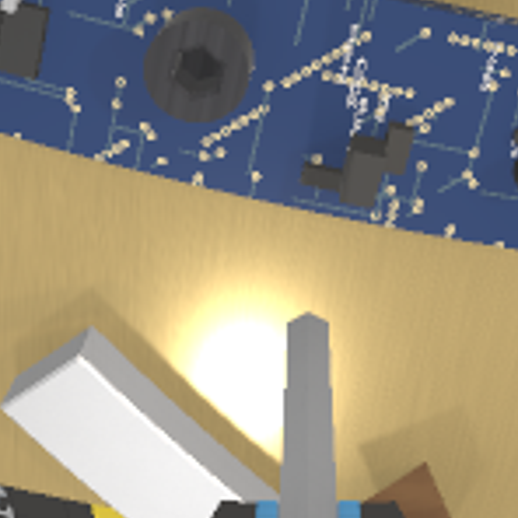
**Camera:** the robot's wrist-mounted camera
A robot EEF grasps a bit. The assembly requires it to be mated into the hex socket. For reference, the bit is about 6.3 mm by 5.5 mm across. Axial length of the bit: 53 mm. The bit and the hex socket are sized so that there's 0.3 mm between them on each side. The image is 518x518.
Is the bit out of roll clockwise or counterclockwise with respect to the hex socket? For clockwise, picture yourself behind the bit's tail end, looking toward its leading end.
Counterclockwise
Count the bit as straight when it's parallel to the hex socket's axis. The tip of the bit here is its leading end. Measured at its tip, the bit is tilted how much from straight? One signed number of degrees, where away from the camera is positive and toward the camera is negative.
+4°
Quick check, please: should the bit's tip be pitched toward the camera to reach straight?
Yes
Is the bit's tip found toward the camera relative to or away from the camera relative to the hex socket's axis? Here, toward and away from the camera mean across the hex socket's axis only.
Away
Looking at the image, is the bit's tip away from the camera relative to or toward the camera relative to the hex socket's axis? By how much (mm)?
Away, 30.3 mm
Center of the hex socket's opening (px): (195, 72)
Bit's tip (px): (308, 330)
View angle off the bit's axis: 28 degrees
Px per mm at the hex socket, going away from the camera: 6.9
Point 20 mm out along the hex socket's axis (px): (174, 119)
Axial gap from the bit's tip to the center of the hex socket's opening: 12.0 mm
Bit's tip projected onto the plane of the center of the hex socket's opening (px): (308, 288)
